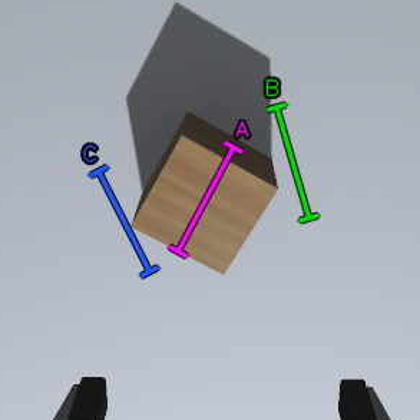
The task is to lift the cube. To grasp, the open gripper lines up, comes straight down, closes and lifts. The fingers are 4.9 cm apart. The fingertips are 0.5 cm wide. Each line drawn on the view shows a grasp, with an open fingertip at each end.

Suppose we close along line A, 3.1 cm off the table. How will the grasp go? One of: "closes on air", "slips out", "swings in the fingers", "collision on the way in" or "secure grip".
secure grip
